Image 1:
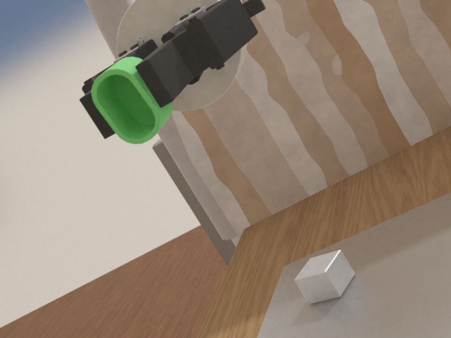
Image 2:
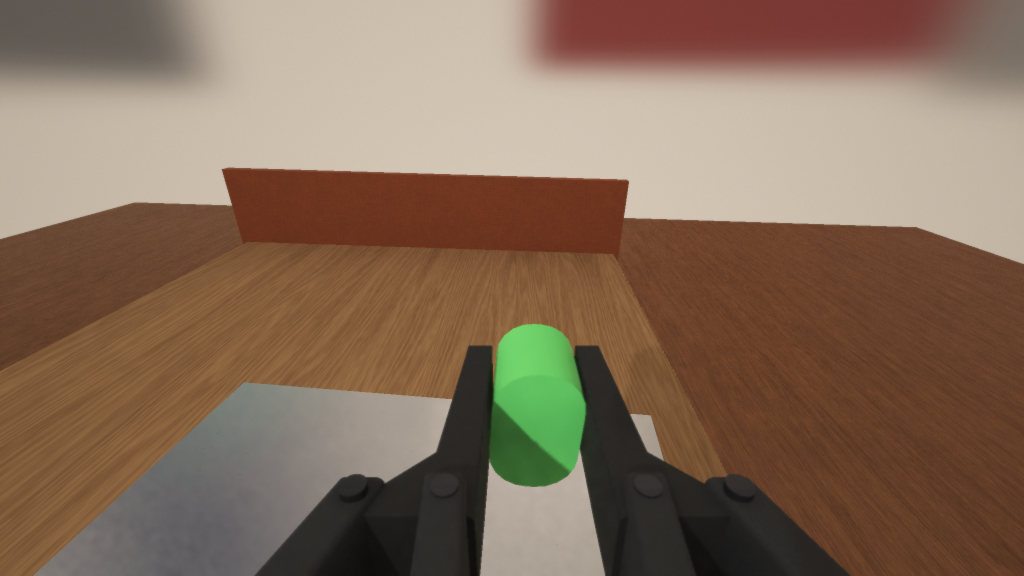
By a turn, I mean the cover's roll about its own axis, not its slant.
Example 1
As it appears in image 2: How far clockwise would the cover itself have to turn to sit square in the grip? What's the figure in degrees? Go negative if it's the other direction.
-4.2
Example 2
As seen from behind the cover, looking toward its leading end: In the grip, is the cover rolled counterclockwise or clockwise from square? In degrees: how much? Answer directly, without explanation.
clockwise, 4.2 degrees
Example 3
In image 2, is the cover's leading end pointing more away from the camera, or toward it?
away
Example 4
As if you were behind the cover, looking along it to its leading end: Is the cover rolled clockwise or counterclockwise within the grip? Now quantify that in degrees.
clockwise, 4.2 degrees
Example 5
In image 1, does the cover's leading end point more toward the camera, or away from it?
toward
